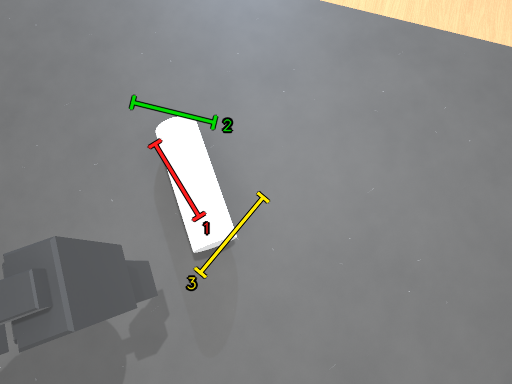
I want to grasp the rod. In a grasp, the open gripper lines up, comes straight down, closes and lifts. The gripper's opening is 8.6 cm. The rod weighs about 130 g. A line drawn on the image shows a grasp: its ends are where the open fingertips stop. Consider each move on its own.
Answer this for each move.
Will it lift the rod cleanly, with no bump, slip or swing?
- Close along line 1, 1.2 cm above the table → No
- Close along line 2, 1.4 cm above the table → No
